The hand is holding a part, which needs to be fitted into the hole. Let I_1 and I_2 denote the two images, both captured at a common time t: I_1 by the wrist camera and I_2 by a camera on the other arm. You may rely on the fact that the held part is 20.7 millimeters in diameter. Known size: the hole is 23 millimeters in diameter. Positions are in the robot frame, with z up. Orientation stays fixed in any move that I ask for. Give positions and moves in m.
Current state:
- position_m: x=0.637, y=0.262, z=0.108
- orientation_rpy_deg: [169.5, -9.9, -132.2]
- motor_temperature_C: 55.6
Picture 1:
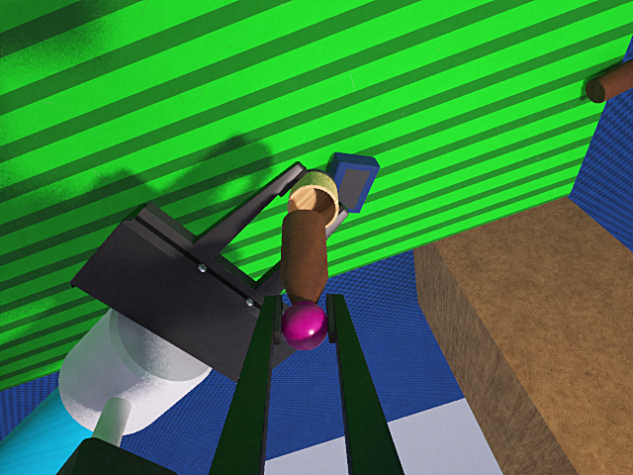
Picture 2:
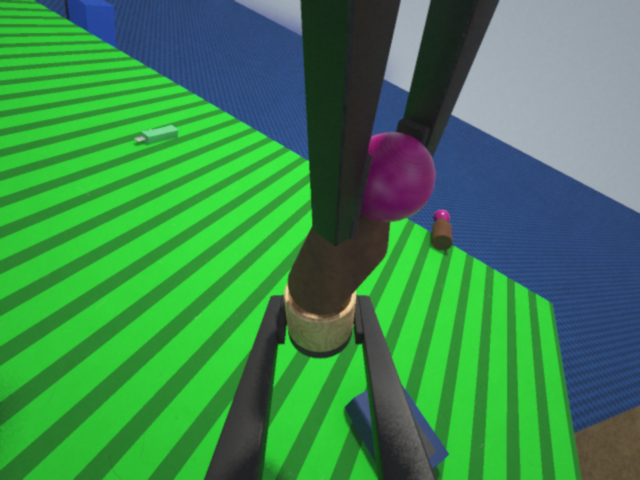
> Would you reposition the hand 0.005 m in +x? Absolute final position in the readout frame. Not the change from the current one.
x=0.642, y=0.262, z=0.108
